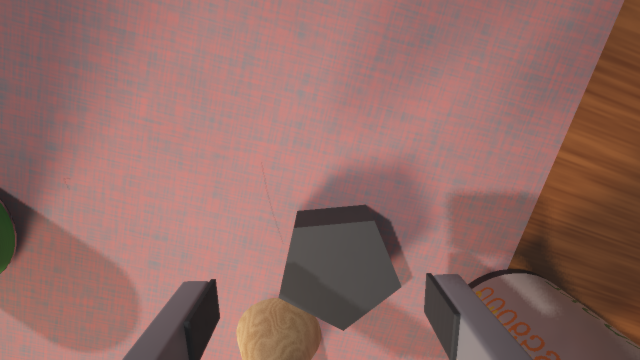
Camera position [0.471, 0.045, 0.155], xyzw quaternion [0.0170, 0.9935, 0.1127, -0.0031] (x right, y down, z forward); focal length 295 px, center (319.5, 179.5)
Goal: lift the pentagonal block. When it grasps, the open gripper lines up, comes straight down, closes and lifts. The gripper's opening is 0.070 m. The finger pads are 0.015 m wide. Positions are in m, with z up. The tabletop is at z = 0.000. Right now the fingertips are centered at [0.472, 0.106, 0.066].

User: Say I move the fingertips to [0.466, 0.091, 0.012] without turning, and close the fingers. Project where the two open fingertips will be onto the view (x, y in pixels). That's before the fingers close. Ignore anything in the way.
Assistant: [261, 206] and [399, 202]

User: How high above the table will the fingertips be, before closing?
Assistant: 0.012 m

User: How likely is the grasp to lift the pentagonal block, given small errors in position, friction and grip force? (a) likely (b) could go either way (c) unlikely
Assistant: b

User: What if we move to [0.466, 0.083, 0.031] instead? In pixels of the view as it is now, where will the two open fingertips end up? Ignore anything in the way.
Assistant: [252, 202] and [412, 198]

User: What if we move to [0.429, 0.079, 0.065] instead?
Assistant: [343, 217] and [559, 212]
